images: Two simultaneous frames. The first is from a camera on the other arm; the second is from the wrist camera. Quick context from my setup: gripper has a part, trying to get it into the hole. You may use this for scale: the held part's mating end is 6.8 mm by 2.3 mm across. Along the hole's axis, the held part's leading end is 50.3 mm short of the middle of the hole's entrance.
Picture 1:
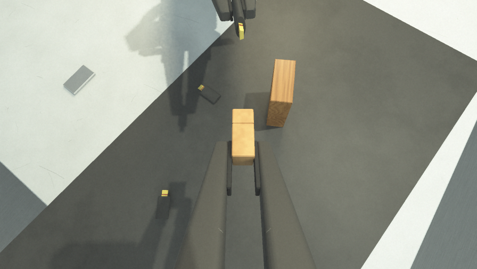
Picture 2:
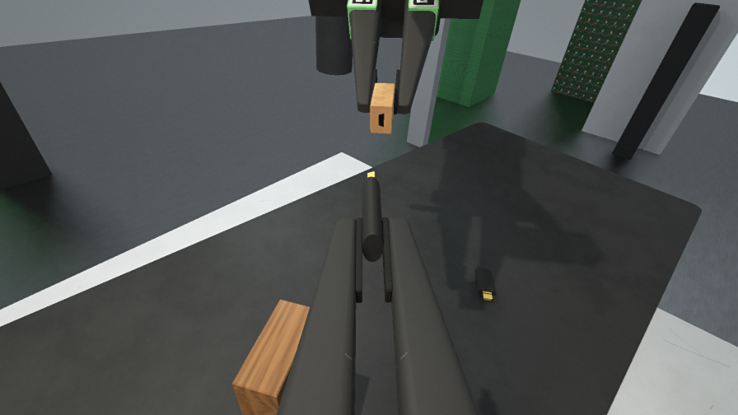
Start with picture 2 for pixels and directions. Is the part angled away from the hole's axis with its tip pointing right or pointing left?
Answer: left
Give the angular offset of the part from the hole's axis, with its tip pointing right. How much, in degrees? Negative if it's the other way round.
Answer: -7.3
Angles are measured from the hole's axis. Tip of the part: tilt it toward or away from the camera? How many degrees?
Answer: Away, 4.0°
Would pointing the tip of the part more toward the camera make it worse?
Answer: Yes
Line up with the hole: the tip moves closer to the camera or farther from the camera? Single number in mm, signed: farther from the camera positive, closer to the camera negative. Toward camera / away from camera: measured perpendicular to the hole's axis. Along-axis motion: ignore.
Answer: +5.3
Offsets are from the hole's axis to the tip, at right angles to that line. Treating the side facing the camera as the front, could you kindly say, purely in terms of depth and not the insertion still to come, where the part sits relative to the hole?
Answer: In front of it
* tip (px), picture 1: (241, 35)
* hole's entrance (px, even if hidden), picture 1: (242, 116)
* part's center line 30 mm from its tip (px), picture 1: (236, 4)
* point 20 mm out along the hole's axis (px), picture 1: (242, 83)
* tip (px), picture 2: (370, 178)
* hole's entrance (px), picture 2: (381, 120)
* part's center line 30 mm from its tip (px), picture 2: (372, 247)
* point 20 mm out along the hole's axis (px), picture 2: (377, 143)
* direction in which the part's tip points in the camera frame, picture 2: [-0.02, -0.75, 0.67]
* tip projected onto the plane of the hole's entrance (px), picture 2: (381, 109)
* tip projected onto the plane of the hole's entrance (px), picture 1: (242, 110)
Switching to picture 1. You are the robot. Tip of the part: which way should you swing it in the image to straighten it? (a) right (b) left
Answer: b
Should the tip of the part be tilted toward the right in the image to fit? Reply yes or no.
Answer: no
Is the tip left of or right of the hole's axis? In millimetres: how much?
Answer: 0.0 mm
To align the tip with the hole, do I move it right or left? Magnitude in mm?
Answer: 0.0 mm
